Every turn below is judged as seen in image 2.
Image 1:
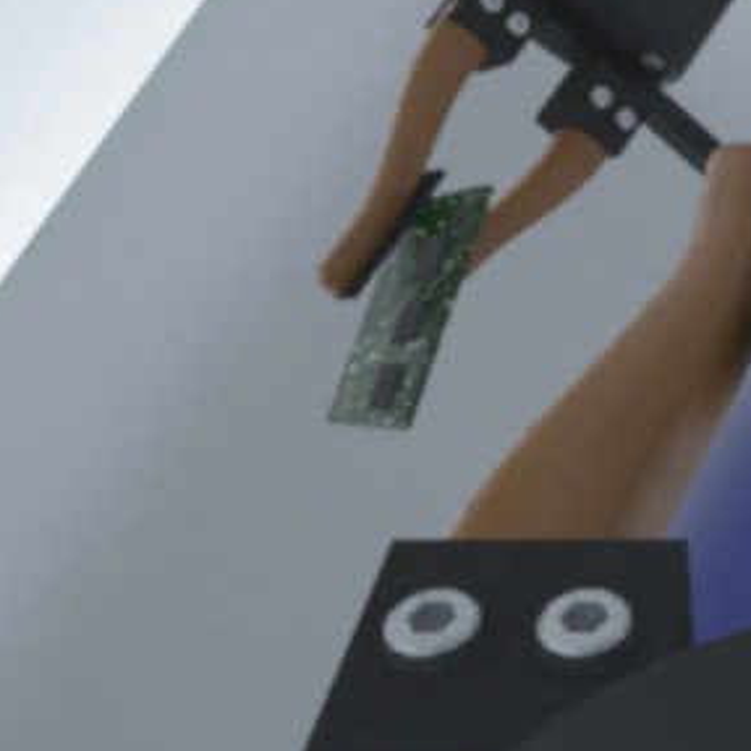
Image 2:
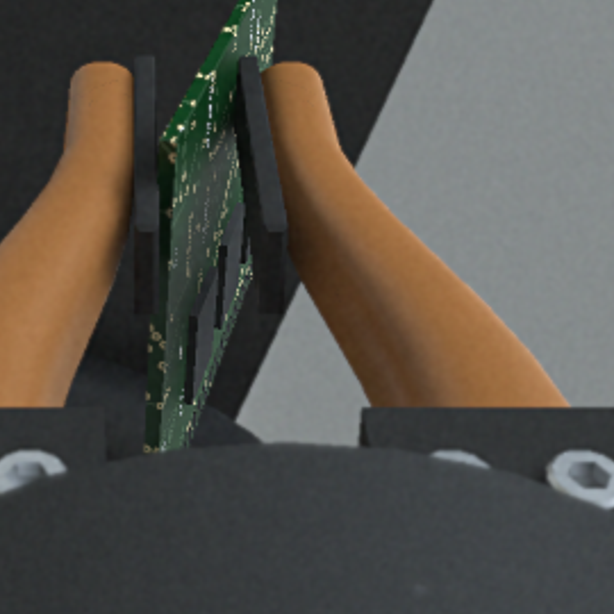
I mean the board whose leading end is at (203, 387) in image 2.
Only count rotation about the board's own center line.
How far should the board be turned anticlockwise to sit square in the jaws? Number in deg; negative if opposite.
16
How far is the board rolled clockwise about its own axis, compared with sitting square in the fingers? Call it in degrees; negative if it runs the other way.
16
